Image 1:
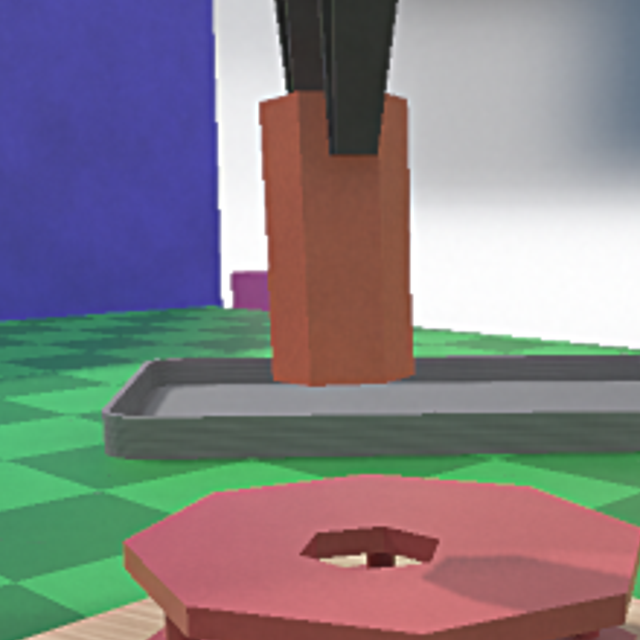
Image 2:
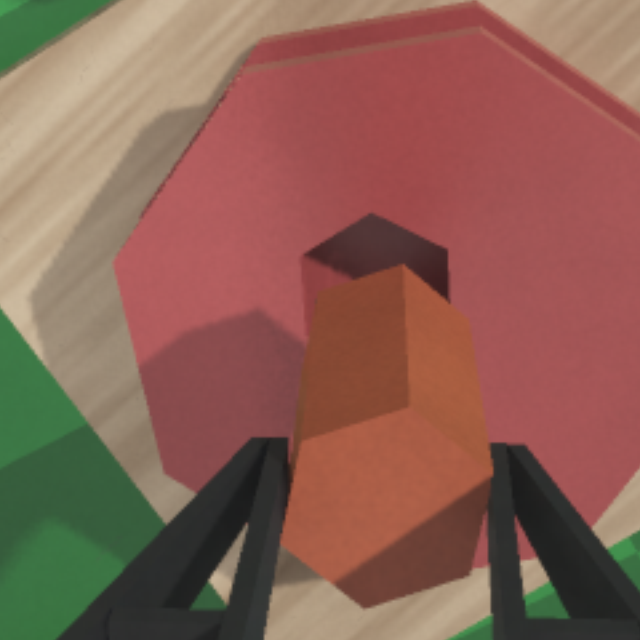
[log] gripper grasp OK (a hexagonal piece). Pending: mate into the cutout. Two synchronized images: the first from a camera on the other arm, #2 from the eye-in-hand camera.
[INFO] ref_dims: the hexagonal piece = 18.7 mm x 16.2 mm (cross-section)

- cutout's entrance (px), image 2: [376, 292]
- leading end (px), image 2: [385, 346]
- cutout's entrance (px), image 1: [371, 546]
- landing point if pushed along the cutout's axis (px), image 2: [391, 267]
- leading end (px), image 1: [344, 377]

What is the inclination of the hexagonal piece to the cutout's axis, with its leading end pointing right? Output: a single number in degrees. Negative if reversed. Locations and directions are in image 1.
2

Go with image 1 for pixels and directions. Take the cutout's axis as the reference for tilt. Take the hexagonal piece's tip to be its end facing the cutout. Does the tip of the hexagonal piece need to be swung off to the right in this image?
No.
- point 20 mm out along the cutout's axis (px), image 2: [369, 362]

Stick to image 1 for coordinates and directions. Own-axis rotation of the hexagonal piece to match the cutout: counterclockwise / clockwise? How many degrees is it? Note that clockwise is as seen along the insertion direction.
15 degrees counterclockwise
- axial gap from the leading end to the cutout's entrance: 23.2 mm
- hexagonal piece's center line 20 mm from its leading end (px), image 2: [385, 430]
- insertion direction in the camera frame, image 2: [-0.01, -0.24, 0.97]
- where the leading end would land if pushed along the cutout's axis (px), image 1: [345, 545]

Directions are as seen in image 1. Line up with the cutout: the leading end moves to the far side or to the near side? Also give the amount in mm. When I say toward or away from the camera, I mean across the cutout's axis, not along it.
0.9 mm to the near side
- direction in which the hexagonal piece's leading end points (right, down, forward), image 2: [-0.05, -0.21, 0.98]
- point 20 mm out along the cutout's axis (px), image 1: [371, 402]
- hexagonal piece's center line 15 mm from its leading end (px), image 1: [339, 261]

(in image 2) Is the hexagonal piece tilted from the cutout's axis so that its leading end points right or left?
left

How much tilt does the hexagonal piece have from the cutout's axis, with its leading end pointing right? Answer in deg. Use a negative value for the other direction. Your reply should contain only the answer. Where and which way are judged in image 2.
-2
